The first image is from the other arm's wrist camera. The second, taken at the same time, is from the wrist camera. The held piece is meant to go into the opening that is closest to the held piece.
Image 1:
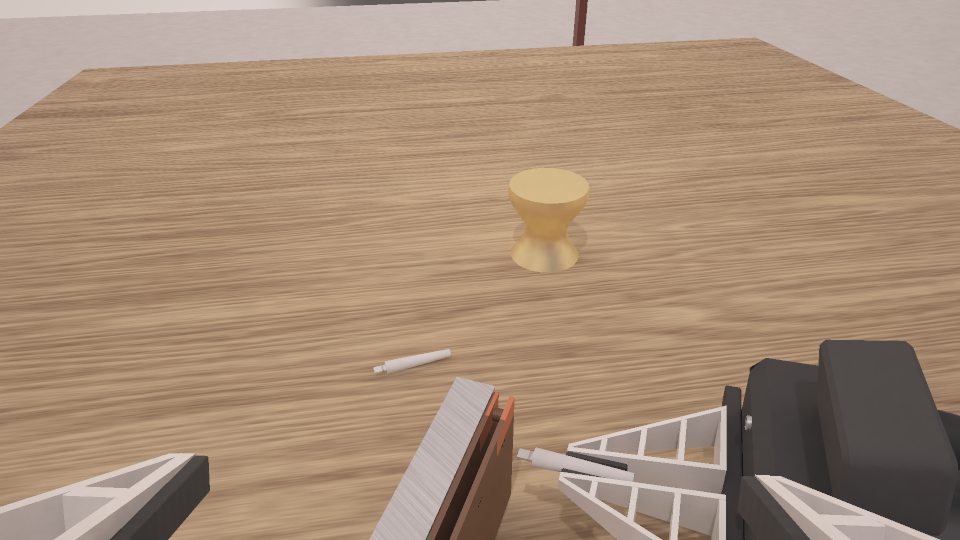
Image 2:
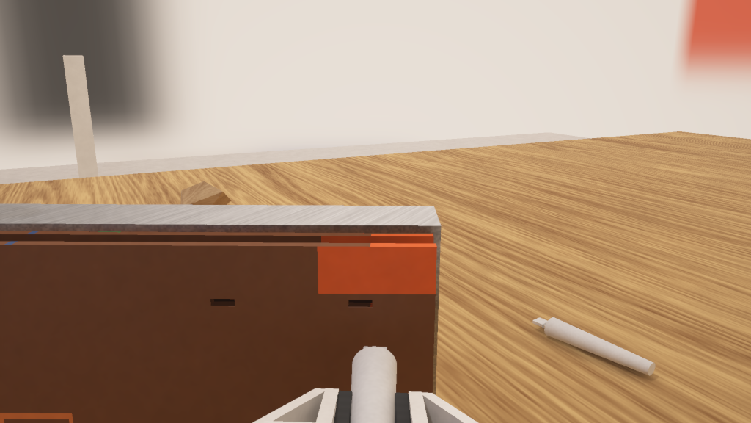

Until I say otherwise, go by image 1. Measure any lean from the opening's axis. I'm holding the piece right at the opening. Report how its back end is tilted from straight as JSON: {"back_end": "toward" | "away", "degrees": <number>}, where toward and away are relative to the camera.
{"back_end": "toward", "degrees": 3.7}

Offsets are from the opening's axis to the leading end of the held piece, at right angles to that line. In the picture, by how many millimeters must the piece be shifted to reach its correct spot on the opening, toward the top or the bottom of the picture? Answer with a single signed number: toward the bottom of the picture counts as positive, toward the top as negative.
-1.6 mm

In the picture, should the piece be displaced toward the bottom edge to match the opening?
No

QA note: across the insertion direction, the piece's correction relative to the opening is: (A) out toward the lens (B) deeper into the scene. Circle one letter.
A

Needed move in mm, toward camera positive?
6.7 mm

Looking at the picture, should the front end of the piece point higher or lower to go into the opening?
higher
